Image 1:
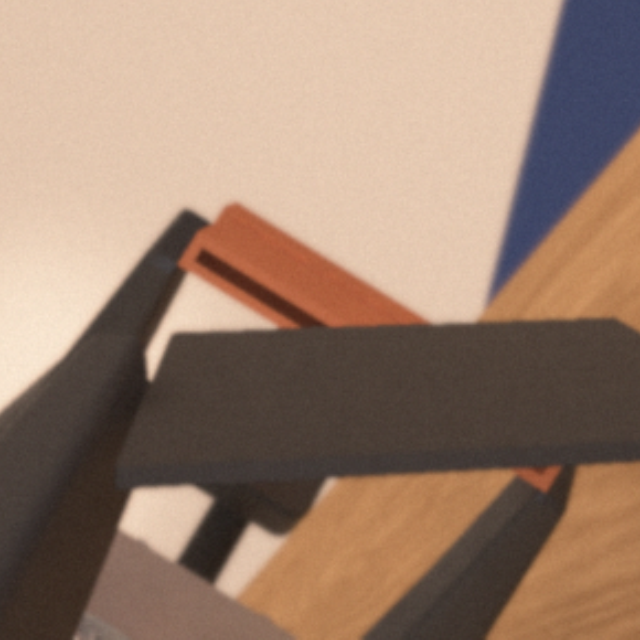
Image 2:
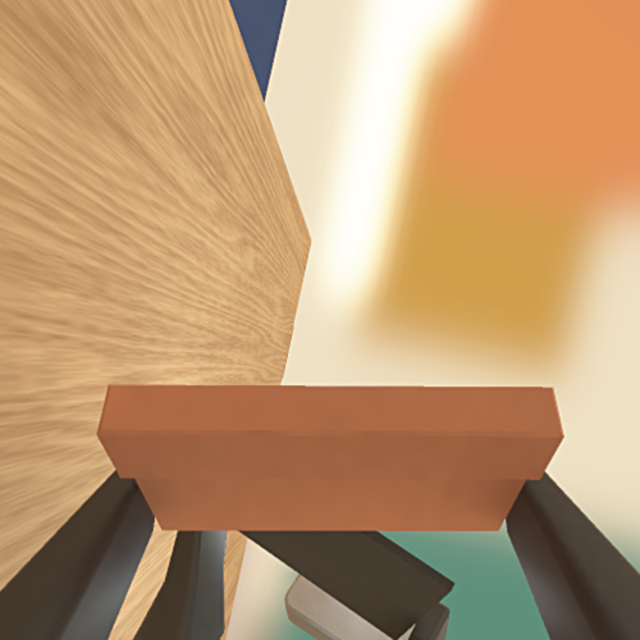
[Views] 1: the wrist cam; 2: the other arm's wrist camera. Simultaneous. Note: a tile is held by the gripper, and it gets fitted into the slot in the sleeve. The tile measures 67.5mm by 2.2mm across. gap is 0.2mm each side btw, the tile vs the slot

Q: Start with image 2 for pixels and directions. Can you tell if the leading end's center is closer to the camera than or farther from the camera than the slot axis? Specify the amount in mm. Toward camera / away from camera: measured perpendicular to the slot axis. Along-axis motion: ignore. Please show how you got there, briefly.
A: Leading end at (332, 506), slot at (330, 516)
Gap along the axis ≈ 16.7 mm
Pushed straight in, it lands at (332, 476)
Its miss has a component of 39.5 px farther from the camera
Scale that way ≈ 4.3 px/mm
Offset = 39.5 / 4.3 = 9.2 mm
=> farther, 9.2 mm
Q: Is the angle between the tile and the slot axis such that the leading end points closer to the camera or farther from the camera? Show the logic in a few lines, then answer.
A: Leading end at (332, 506)
50 mm back along its center line: (313, 561)
If it were straight, that would be at (331, 571)
The difference has a component of 10.2 px farther from the camera
At about 3.34 px/mm, that's 10.2 / 3.34 = 3.1 mm
Its rear end leans asin(3.1 / 50) = 4° that way, so its leading end points closer to the camera
=> closer
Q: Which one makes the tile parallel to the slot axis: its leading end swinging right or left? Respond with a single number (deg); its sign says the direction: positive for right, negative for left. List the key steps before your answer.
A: Leading end at (332, 506)
50 mm back along its center line: (313, 561)
If it were straight, that would be at (331, 571)
The difference has a component of 18.0 px left
At about 3.31 px/mm, that's 18.0 / 3.31 = 5.4 mm
Its rear end leans asin(5.4 / 50) = 6° that way, so its leading end points right
=> -6
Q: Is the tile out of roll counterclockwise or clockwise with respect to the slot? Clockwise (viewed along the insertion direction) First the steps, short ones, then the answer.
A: Across its leading end, its midline runs from (223, 433) to (450, 585)
Matched to the slot, that would run from (194, 500) to (464, 511)
So it's rolled about 32° counterclockwise
=> counterclockwise
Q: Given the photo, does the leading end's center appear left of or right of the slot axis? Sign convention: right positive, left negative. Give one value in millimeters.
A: +0.3
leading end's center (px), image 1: (399, 331)
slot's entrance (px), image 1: (372, 362)
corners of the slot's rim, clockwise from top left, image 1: (203, 248), (549, 461), (540, 475), (194, 261)
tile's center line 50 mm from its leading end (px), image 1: (451, 411)
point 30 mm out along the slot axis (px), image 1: (365, 405)
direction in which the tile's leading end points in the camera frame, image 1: [-0.16, 0.02, 0.99]
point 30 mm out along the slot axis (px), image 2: (330, 562)
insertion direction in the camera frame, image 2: [0.01, -0.61, -0.80]
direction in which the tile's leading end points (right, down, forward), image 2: [0.12, -0.55, -0.83]
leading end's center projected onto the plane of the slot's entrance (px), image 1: (400, 313)
